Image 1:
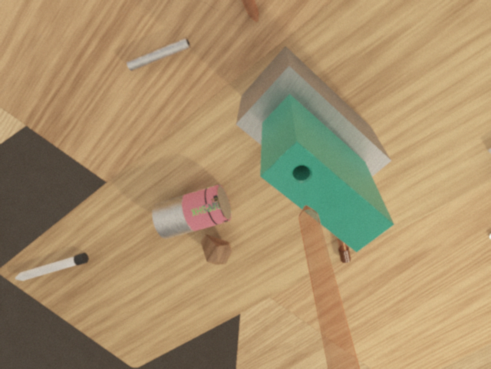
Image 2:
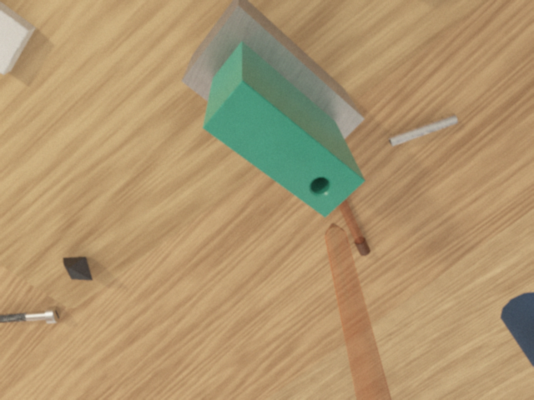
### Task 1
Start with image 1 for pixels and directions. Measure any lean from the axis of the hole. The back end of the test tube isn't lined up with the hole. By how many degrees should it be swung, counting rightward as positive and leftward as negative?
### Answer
-2.7°
